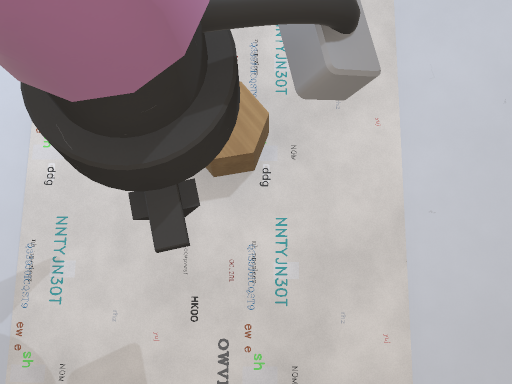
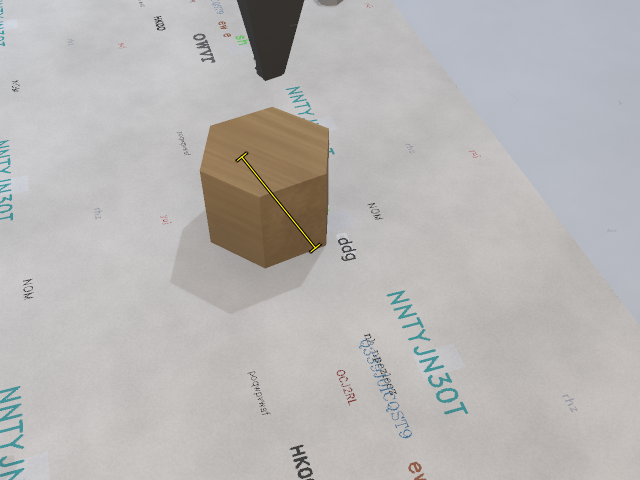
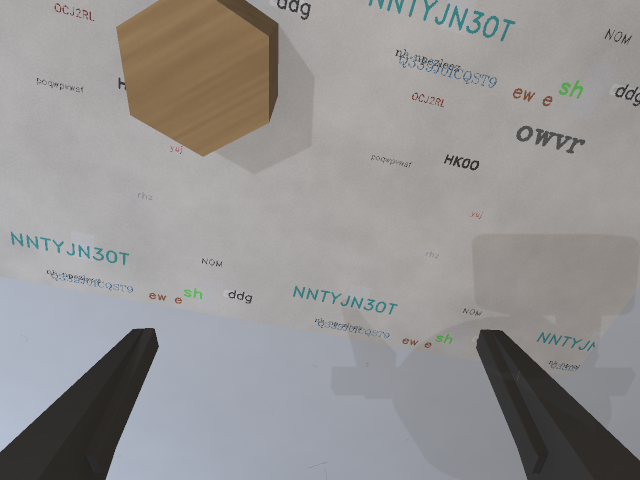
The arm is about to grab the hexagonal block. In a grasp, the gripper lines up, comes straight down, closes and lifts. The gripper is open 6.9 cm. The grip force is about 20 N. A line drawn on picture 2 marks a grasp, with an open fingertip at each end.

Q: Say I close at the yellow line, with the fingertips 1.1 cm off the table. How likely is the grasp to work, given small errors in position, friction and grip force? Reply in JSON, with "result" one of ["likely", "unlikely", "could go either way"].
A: {"result": "likely"}
